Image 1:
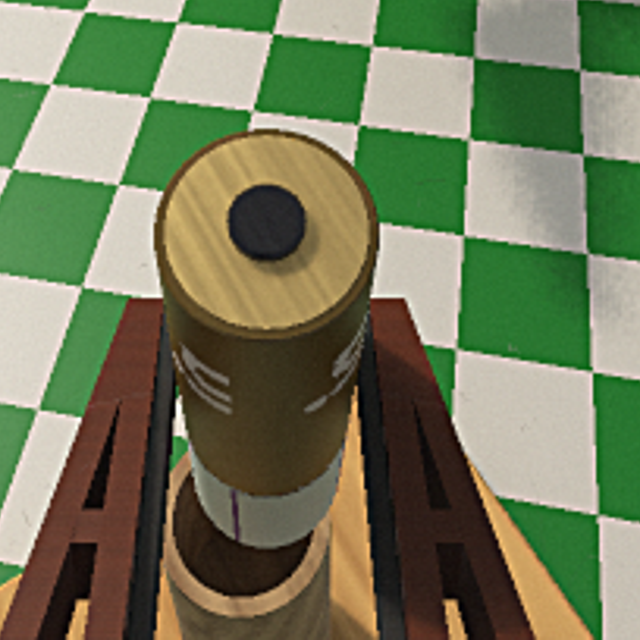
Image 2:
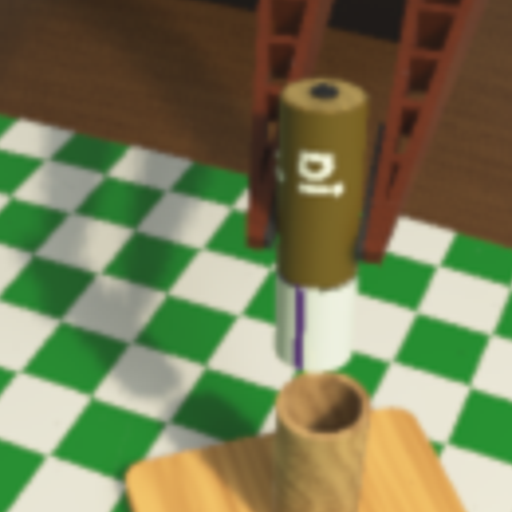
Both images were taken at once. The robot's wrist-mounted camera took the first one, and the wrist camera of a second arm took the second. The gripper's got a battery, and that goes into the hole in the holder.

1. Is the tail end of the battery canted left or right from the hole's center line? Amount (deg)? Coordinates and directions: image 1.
Right, 1°
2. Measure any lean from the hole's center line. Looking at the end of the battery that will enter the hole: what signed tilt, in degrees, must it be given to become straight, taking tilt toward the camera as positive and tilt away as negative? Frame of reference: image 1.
8°
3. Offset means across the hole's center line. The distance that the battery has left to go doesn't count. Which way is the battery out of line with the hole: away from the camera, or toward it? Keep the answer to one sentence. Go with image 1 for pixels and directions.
It is out of line toward the camera.
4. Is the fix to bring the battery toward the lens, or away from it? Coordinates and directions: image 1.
Away from the lens, 1 mm.
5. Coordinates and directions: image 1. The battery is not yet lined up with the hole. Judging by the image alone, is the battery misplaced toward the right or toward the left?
Toward the right
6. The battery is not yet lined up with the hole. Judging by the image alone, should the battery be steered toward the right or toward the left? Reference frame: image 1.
Toward the left
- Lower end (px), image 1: (266, 464)
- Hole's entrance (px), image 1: (243, 516)
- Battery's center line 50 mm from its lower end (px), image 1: (266, 301)
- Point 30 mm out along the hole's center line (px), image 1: (230, 411)
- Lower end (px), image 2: (313, 350)
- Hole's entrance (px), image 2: (324, 404)
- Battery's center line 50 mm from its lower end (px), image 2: (321, 159)
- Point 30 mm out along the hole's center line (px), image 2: (331, 313)
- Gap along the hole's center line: 17 mm
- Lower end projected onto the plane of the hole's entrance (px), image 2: (309, 400)
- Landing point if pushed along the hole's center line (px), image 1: (271, 520)
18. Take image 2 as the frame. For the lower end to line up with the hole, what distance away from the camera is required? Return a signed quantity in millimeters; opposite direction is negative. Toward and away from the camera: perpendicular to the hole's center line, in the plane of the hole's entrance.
-1
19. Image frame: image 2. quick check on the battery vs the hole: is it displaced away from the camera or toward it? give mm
away from the camera, 1 mm
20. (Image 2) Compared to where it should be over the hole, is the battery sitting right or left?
left
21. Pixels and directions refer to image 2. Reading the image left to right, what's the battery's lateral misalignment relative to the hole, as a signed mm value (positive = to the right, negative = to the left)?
-4 mm
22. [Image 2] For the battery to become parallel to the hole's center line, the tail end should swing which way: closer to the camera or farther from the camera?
Closer
